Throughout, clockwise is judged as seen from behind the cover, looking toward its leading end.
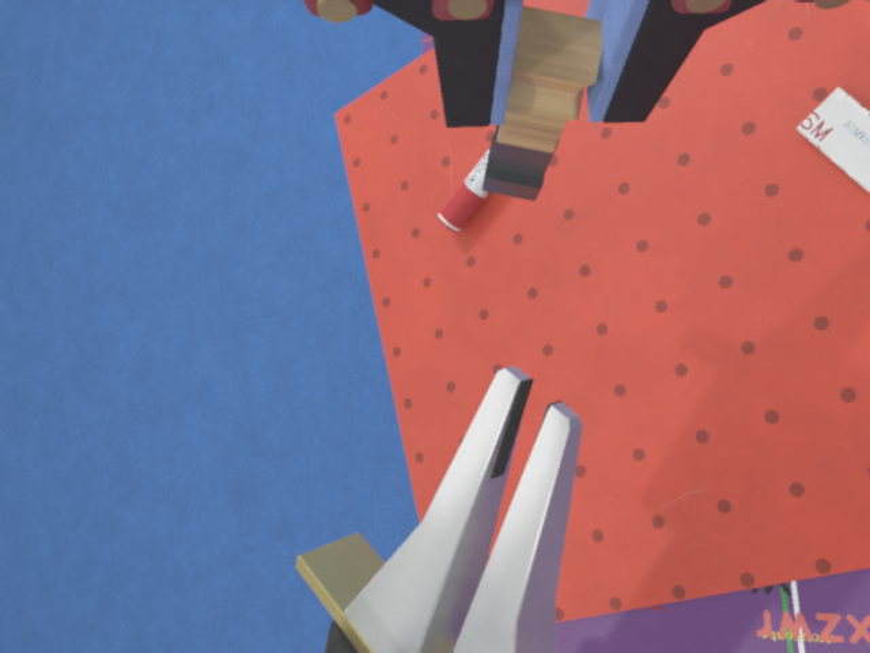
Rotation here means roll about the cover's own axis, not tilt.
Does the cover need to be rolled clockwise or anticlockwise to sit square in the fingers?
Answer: Anticlockwise
